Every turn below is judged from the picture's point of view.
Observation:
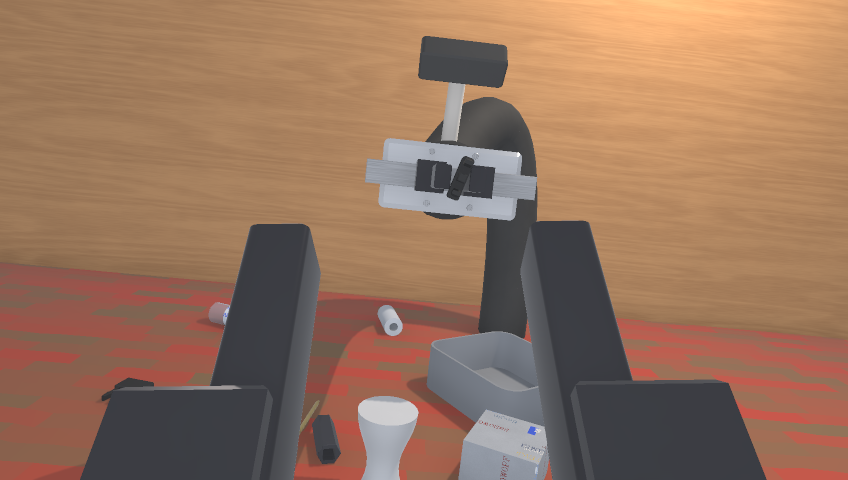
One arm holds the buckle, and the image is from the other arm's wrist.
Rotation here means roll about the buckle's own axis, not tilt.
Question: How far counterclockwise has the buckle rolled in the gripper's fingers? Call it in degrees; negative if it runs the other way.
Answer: -17
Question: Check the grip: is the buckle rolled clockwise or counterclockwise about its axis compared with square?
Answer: clockwise
